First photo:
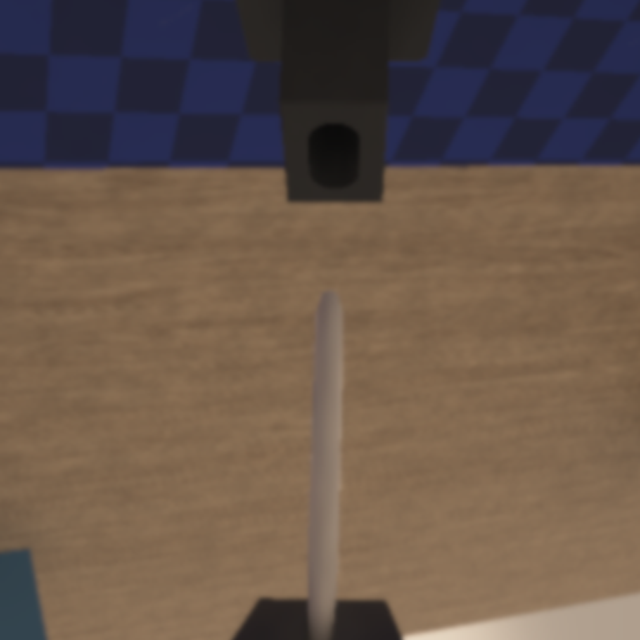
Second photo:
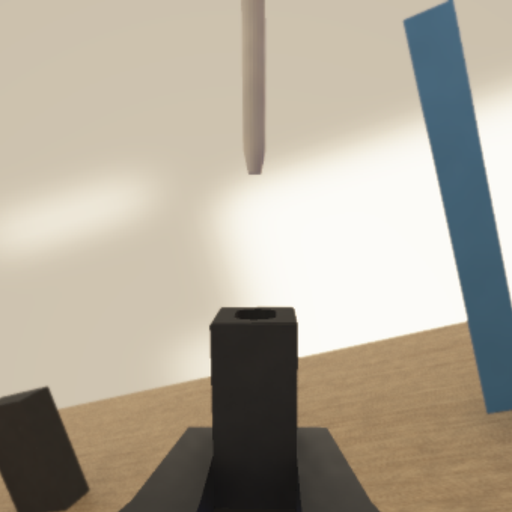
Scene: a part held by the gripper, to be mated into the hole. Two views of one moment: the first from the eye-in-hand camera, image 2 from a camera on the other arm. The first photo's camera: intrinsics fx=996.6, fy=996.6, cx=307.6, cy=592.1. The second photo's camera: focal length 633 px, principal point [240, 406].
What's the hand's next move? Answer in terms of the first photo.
It's lined up and straight, so push it straight in.
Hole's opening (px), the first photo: [334, 157]
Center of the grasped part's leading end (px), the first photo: [330, 302]
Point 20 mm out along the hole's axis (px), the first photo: [331, 269]
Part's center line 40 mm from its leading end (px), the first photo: [323, 561]
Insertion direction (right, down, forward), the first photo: [0.03, -0.96, 0.28]
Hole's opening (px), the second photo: [255, 314]
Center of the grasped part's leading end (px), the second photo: [254, 173]
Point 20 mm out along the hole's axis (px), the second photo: [254, 205]
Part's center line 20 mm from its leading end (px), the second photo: [253, 51]
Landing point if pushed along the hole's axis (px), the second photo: [255, 314]
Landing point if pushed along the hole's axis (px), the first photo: [334, 157]
